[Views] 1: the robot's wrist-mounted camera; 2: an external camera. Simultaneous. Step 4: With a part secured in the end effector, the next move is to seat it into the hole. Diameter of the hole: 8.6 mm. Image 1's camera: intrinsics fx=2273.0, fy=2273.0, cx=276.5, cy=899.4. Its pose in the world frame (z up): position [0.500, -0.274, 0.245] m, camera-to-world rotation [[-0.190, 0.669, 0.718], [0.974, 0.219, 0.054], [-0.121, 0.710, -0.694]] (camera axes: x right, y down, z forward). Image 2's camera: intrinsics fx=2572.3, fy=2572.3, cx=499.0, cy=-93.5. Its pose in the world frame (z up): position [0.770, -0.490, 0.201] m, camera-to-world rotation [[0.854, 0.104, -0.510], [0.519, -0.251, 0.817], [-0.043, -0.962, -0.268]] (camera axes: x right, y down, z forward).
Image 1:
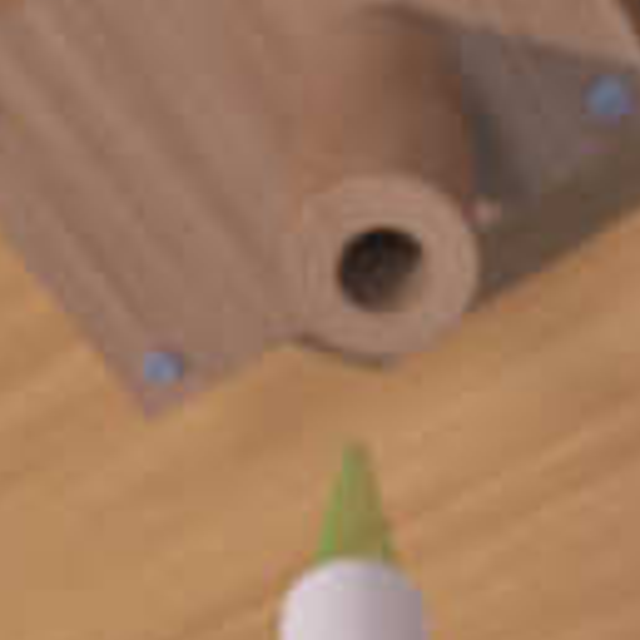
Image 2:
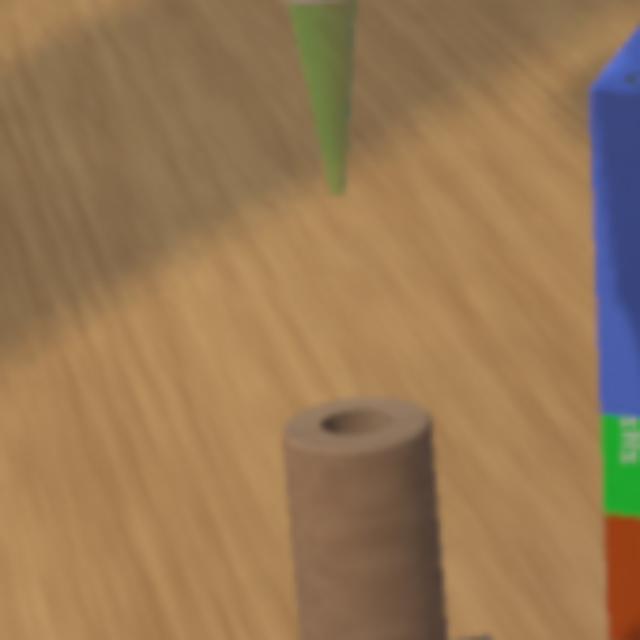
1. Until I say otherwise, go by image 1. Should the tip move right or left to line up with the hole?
Right
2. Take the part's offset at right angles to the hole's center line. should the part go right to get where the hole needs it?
yes
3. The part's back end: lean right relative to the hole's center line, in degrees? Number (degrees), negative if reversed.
0.0
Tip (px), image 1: [355, 446]
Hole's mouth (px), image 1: [382, 271]
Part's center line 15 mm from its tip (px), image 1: [355, 549]
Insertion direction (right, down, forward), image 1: [0.03, -0.67, 0.74]
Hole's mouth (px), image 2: [356, 421]
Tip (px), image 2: [338, 194]
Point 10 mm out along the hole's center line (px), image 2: [349, 340]
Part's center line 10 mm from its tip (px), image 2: [331, 109]
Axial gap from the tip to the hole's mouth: 28 mm
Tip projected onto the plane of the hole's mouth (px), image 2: [357, 429]
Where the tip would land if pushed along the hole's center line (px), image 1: [356, 282]
